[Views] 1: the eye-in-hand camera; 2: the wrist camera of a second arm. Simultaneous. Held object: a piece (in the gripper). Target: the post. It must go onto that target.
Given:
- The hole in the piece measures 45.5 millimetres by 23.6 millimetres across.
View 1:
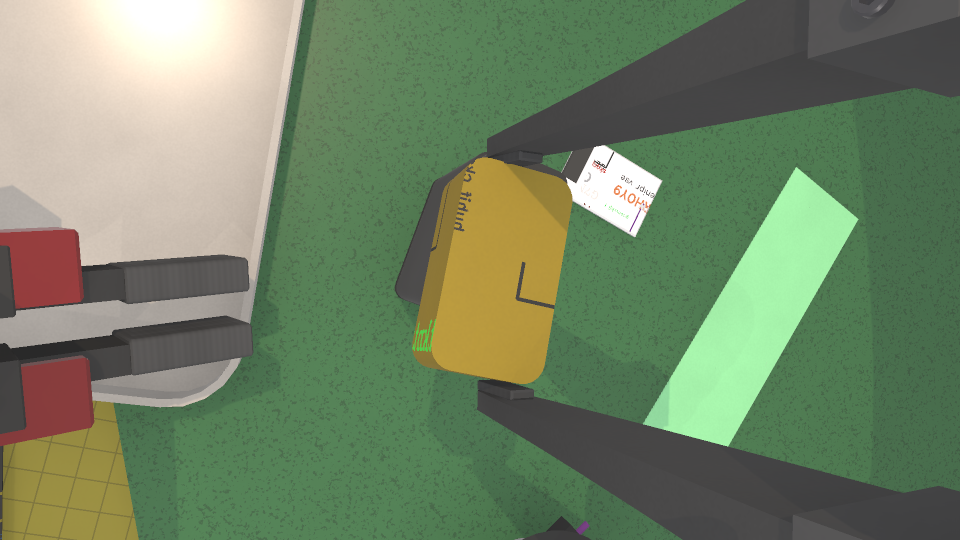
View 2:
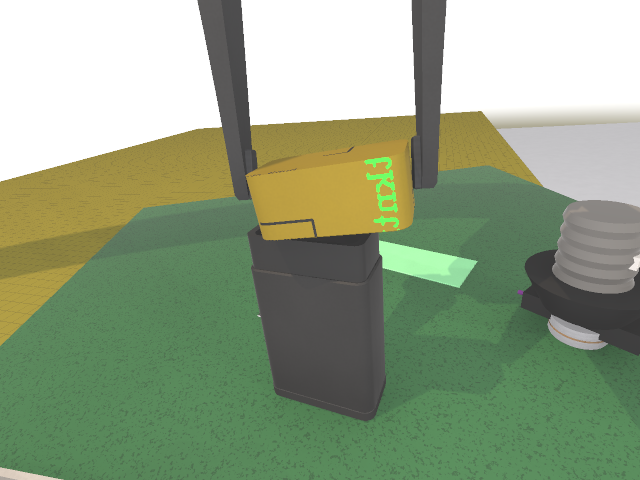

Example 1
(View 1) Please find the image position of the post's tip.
[505, 238]
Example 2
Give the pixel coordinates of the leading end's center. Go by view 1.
[478, 278]
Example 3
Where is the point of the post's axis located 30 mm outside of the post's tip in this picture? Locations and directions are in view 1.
[543, 233]
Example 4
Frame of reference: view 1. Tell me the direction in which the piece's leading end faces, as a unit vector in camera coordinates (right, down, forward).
[-0.29, 0.11, 0.95]
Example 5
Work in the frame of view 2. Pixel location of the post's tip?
[312, 227]
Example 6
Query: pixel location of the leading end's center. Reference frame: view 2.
[339, 220]
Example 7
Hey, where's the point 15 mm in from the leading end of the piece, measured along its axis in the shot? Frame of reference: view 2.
[330, 176]
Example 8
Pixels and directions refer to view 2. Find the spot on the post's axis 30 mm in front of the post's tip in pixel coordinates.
[302, 143]
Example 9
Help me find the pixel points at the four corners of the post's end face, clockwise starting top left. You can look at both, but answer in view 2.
[243, 235], [274, 213], [380, 220], [361, 247]
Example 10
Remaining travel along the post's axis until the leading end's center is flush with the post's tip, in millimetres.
6 mm
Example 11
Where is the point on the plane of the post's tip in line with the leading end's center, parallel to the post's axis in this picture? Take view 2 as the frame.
[340, 235]
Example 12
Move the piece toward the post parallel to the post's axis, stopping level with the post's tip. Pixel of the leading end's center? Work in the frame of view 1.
[472, 277]
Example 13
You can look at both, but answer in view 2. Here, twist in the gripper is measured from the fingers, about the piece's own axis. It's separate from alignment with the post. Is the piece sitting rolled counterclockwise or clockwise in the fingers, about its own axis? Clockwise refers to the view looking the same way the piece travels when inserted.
clockwise
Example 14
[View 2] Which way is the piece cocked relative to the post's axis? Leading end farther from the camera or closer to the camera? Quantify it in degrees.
3° closer
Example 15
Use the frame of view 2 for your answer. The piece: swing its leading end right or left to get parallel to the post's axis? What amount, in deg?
6° left
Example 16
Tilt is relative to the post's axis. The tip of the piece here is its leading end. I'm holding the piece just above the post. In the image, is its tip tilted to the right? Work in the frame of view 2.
Yes
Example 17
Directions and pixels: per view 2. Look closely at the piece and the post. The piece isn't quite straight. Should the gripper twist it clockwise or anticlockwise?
clockwise
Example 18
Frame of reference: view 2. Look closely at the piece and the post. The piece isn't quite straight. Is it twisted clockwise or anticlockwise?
anticlockwise
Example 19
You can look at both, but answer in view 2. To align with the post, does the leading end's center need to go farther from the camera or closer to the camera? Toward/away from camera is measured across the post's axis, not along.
farther
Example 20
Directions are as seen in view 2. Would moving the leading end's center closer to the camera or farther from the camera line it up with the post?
farther
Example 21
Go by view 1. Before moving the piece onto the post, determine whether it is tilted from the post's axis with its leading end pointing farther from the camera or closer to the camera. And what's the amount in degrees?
3° closer
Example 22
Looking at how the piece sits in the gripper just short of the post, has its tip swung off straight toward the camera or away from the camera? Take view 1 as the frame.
Its tip has swung 3° toward the camera.
